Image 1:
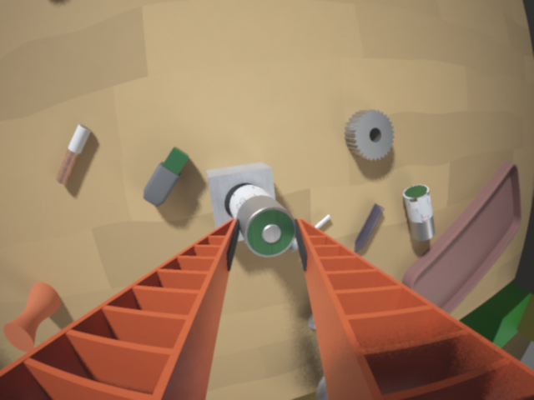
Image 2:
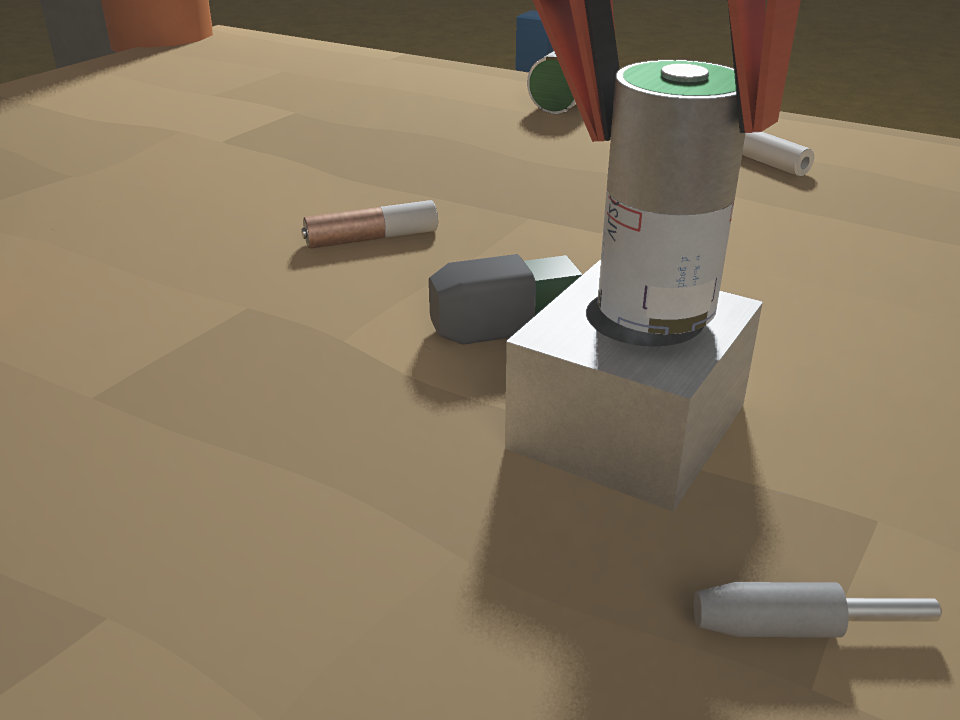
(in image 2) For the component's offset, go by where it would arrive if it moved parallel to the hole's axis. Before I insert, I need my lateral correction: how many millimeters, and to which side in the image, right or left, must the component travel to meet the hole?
2.3 mm, left

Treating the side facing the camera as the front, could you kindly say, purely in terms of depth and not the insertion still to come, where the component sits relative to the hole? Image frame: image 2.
In front of it
